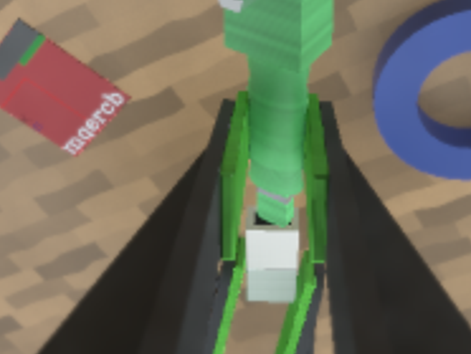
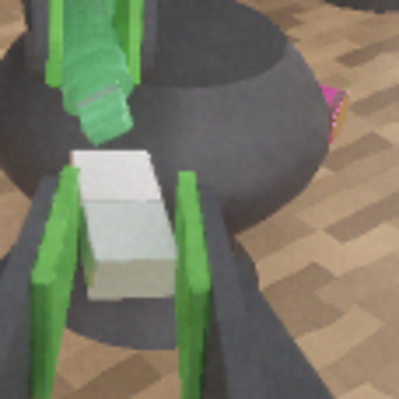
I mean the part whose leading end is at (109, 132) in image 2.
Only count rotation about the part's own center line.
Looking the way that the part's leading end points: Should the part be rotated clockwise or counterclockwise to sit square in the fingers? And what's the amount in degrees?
31° counterclockwise
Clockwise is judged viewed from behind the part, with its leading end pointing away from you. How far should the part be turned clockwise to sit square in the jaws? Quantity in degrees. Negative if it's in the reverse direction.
-31
